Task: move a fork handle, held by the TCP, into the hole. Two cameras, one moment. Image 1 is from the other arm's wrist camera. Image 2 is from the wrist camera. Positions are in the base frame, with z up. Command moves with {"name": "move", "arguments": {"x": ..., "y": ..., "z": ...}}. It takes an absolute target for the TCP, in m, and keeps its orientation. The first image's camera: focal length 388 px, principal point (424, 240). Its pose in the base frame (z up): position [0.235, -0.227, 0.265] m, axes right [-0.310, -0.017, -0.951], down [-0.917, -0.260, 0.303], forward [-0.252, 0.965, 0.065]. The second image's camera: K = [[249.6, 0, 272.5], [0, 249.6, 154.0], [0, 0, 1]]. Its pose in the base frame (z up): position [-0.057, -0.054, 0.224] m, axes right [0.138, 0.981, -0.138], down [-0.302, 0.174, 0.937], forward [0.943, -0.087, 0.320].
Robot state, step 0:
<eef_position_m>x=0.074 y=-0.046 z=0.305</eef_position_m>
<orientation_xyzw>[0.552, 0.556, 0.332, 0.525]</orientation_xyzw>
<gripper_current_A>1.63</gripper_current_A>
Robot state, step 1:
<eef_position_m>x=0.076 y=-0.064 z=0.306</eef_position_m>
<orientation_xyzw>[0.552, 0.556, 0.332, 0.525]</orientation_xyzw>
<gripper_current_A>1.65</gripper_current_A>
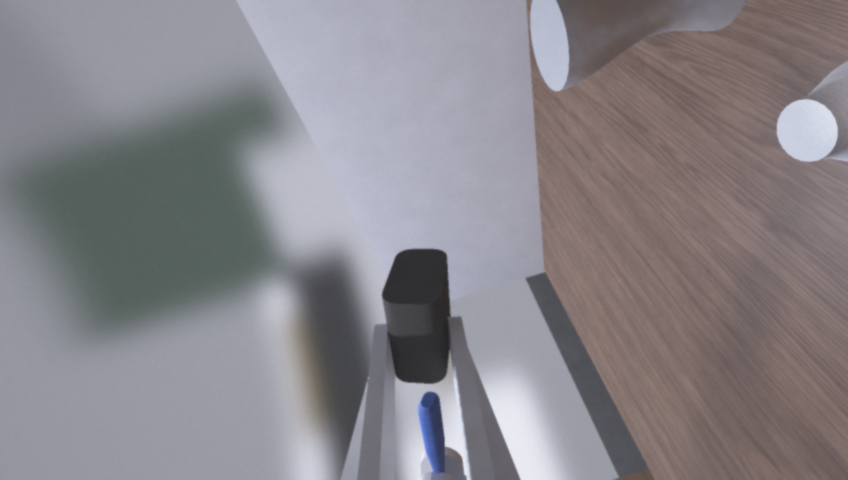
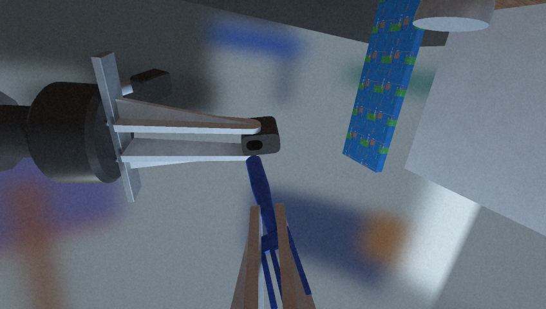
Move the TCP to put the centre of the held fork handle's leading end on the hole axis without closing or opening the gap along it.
{"name": "move", "arguments": {"x": 0.077, "y": -0.062, "z": 0.306}}

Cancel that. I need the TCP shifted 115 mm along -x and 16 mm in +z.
{"name": "move", "arguments": {"x": -0.039, "y": -0.064, "z": 0.322}}

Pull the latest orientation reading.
[0.552, 0.556, 0.332, 0.525]
